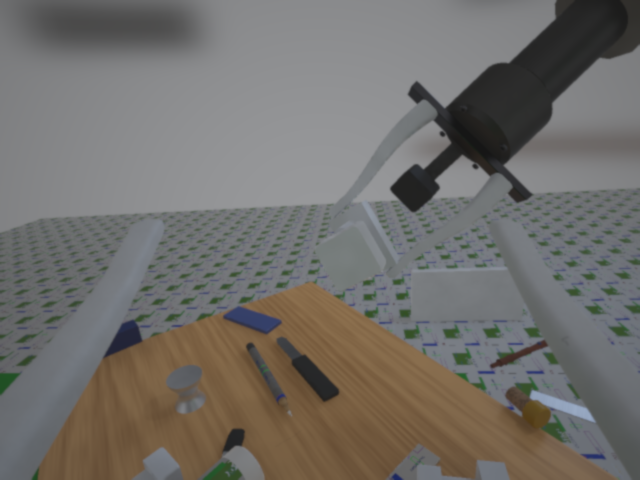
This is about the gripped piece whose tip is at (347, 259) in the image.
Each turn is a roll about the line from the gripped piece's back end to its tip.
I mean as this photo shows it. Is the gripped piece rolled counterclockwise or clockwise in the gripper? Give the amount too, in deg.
clockwise, 15°
